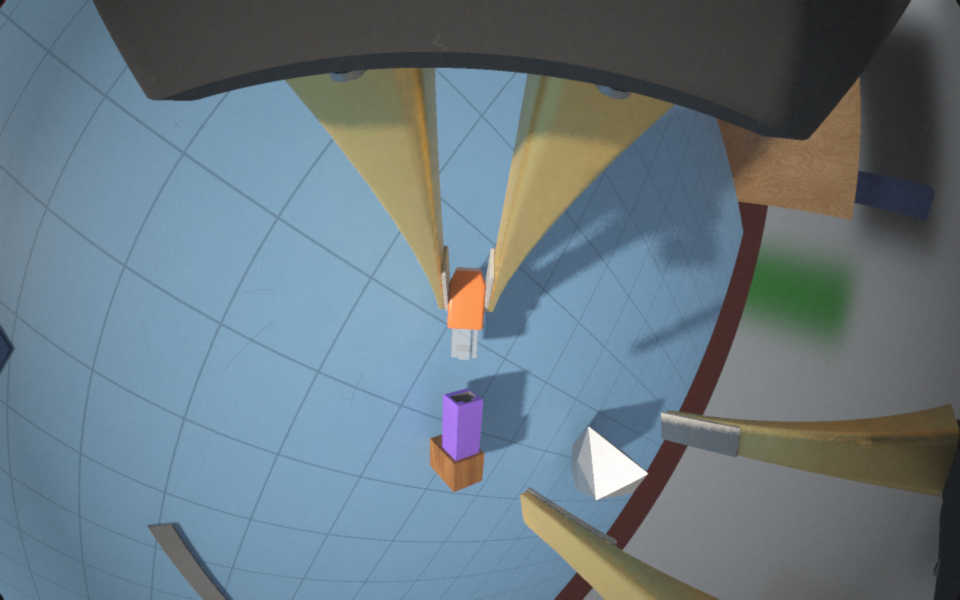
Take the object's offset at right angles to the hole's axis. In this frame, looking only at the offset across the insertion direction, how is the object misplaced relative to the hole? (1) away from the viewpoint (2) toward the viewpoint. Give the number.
2
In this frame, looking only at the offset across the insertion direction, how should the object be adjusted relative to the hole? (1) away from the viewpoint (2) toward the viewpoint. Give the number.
1
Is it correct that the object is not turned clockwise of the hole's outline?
No
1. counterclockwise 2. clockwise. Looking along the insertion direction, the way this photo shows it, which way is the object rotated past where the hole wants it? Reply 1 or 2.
2
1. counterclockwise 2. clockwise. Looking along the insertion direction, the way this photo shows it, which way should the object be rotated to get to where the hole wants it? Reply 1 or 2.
1
